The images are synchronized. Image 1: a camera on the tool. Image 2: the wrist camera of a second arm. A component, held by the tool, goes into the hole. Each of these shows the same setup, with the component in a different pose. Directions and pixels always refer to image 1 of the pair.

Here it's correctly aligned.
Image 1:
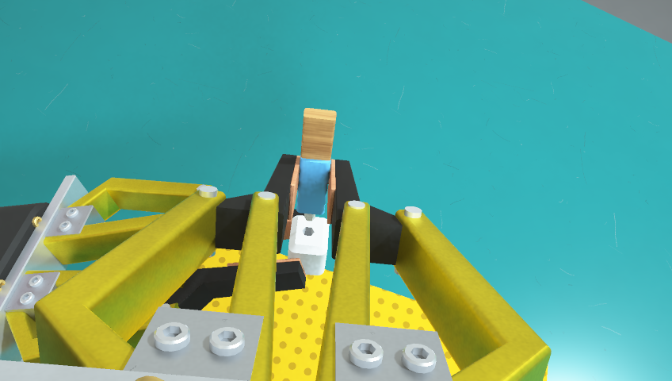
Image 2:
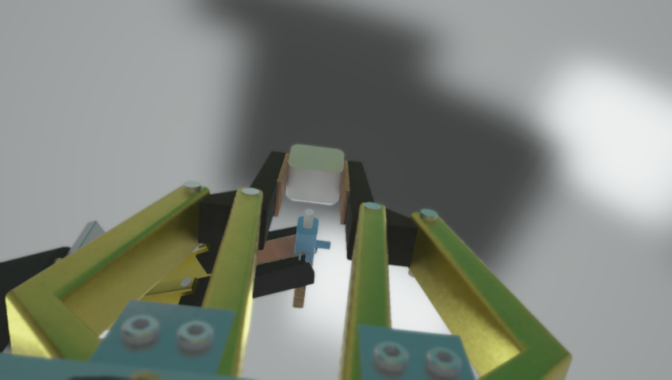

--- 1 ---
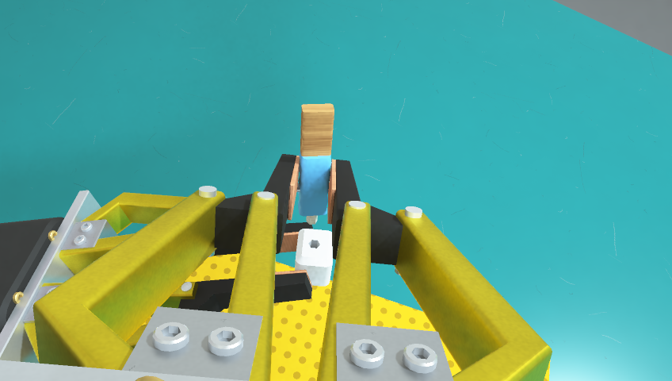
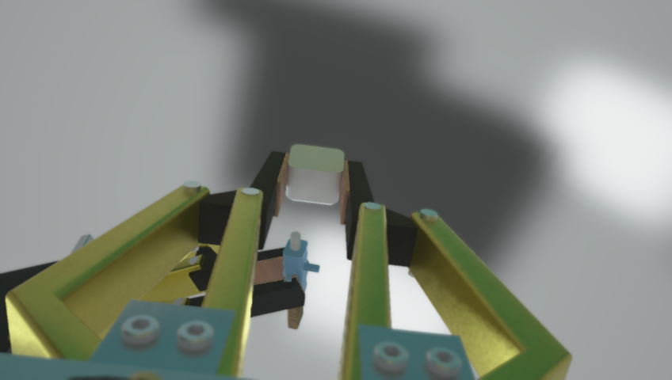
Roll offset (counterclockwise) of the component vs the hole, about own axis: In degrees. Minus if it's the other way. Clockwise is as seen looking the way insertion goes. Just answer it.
11
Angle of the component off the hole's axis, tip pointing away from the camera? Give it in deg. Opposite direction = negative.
-5
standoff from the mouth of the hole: 19 mm

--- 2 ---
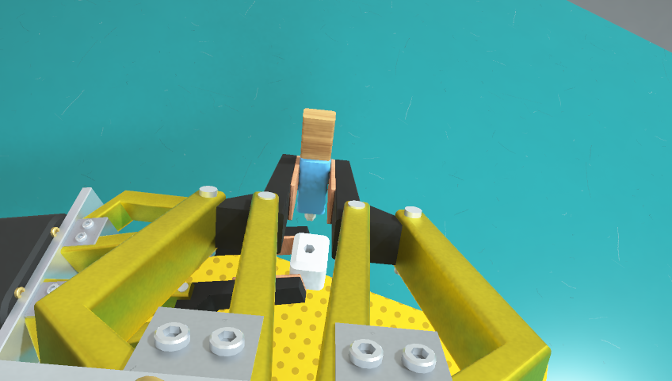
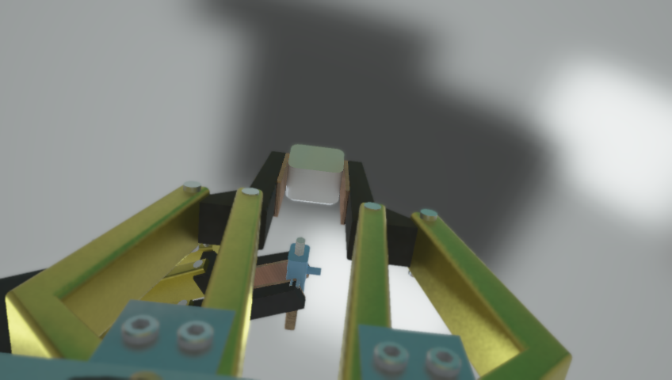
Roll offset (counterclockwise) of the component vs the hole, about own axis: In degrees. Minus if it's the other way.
2
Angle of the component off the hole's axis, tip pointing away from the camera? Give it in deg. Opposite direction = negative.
0
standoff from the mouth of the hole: 22 mm
